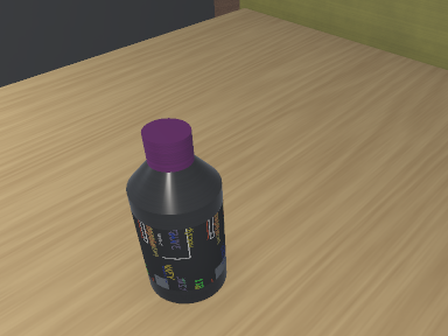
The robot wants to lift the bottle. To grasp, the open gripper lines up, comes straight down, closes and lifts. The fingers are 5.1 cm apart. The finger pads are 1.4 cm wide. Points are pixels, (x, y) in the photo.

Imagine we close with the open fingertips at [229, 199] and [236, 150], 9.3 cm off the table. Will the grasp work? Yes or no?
No
